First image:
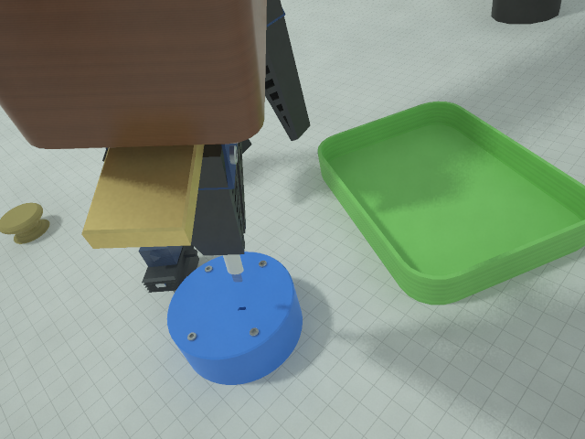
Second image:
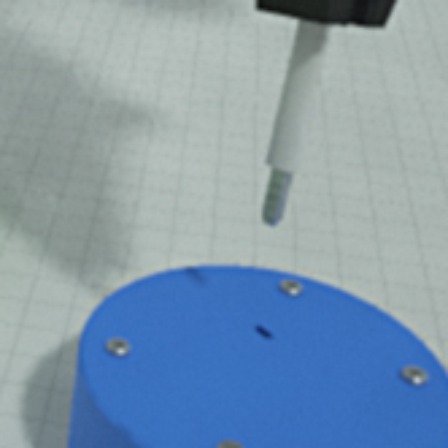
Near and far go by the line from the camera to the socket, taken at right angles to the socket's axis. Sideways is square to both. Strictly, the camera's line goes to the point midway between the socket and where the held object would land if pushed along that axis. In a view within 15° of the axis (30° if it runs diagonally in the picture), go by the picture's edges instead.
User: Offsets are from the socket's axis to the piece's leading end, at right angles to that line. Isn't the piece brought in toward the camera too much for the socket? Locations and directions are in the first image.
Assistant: Yes
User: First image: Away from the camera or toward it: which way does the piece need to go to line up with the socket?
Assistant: away
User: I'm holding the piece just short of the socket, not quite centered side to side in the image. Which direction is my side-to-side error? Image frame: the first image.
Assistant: Rightward.
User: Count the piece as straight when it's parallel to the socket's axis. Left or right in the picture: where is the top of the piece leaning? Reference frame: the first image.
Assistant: Right
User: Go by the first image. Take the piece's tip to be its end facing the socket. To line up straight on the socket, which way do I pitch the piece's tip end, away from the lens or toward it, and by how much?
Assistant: Toward the lens, 15°
